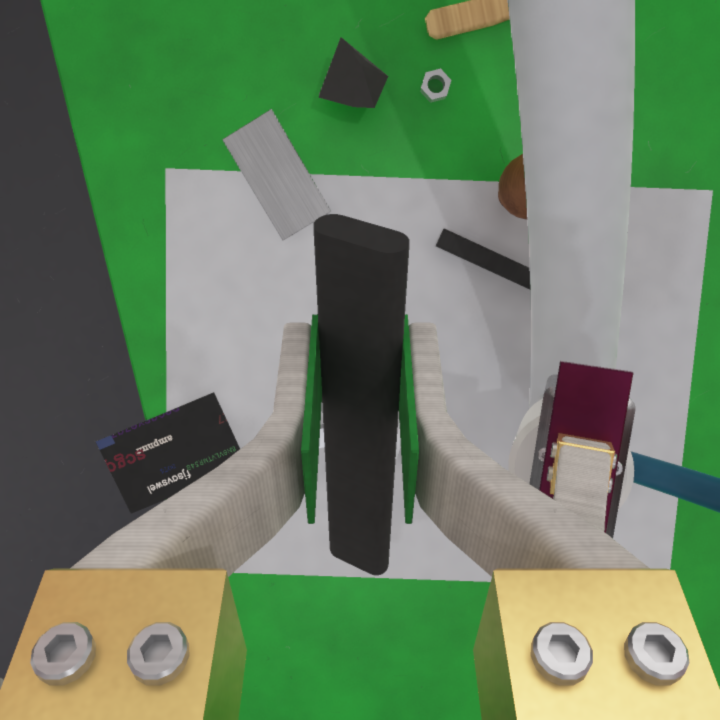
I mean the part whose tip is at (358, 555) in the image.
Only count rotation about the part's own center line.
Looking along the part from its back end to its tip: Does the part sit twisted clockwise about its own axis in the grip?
Yes
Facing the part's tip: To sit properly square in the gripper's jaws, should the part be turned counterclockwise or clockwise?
Clockwise
